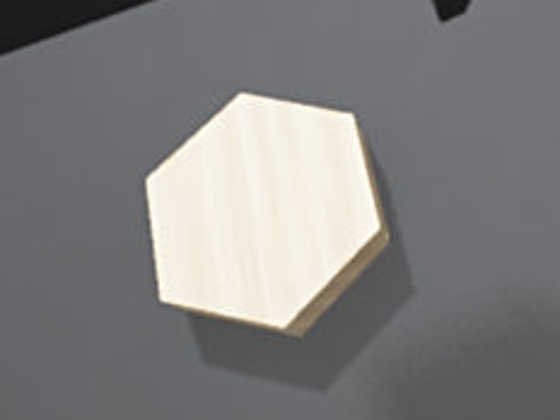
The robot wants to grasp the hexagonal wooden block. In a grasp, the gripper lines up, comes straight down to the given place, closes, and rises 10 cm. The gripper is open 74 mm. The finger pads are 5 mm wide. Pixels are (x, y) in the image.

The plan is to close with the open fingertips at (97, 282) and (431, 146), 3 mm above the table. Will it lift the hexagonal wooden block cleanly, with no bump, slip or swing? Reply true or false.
true
